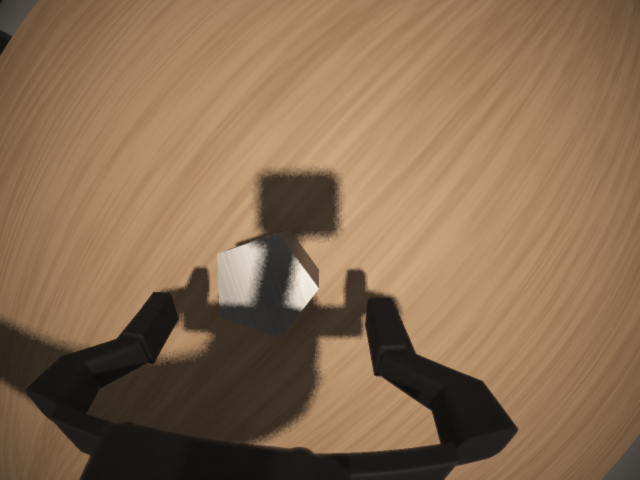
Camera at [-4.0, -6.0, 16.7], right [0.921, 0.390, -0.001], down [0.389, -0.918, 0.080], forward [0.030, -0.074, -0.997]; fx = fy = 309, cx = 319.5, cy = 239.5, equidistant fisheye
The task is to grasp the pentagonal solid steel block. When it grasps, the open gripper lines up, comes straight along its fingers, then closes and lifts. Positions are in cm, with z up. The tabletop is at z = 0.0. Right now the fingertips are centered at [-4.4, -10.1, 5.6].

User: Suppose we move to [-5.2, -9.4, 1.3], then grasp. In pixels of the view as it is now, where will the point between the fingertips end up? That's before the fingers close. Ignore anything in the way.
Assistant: [271, 267]

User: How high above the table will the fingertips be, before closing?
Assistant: 1.3 cm

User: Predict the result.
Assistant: It's held firmly, and lifts cleanly.

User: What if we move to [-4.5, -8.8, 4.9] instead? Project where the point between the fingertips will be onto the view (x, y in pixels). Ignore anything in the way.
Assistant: [278, 276]
